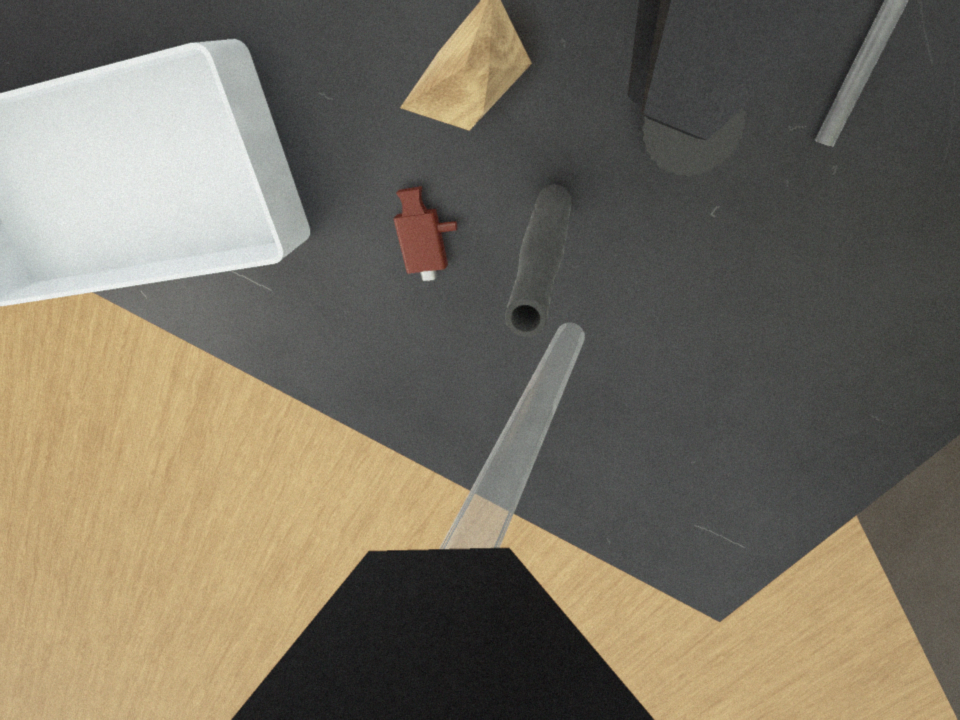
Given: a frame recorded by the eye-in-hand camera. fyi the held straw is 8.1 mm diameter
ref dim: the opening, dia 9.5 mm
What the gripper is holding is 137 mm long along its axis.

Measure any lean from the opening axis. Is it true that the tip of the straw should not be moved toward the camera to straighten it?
No
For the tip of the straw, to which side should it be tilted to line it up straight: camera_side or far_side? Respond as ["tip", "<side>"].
["tip", "camera_side"]
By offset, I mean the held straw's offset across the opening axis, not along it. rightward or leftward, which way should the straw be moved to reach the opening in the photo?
leftward
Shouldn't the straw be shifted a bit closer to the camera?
No
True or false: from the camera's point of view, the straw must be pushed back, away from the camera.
True
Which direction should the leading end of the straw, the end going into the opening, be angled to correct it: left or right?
left
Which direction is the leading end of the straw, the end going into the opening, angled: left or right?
right
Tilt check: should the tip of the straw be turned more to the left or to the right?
left
